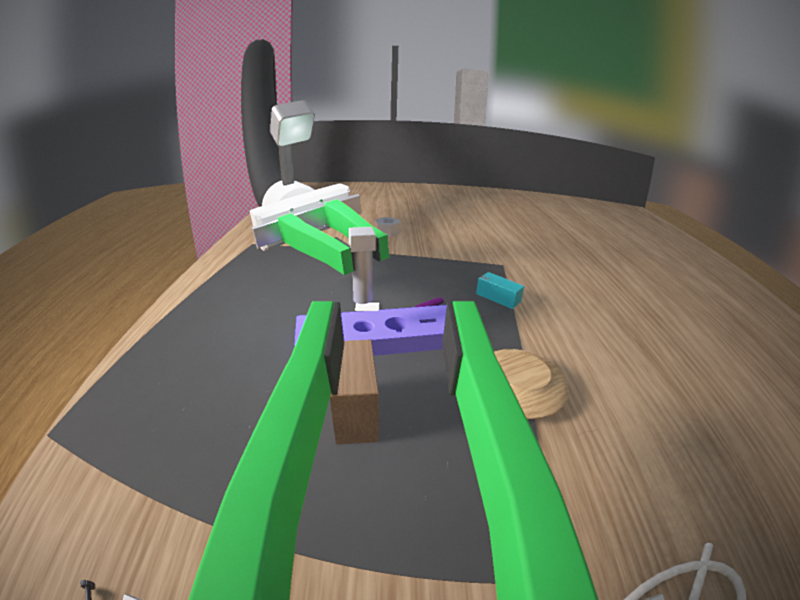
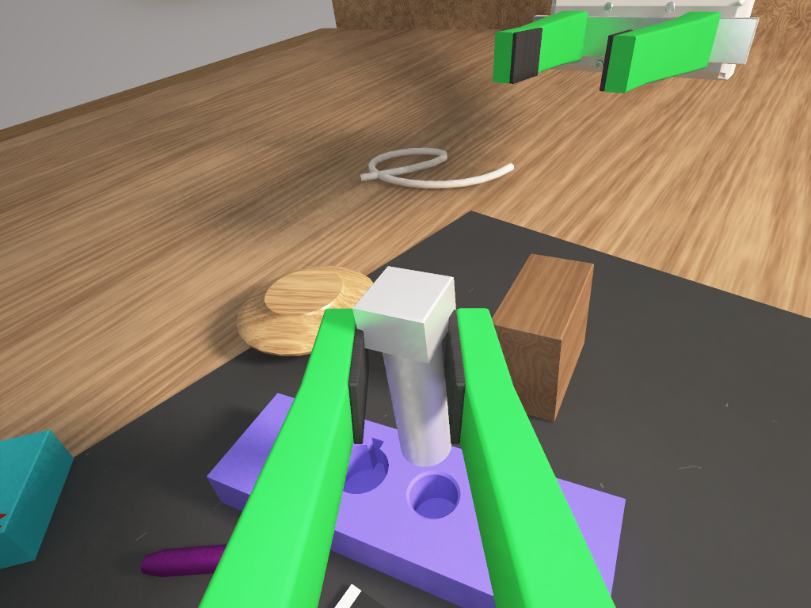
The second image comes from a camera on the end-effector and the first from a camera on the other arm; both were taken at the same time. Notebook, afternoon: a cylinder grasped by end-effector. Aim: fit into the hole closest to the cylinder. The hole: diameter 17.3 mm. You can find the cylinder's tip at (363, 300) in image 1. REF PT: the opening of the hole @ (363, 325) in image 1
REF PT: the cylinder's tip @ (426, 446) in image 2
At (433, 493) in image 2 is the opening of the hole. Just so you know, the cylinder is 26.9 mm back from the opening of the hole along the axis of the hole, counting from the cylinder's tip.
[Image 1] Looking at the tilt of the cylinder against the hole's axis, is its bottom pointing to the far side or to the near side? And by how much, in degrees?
0.2° to the near side

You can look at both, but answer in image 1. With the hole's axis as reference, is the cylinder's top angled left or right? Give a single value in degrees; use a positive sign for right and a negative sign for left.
-0.3
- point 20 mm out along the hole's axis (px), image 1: (363, 306)
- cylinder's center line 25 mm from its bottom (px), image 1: (362, 273)
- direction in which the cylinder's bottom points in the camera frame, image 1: [-0.02, 0.87, 0.50]
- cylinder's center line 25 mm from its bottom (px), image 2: (418, 393)
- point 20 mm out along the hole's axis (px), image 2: (428, 459)
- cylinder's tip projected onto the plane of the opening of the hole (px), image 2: (433, 493)
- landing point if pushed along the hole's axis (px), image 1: (363, 325)
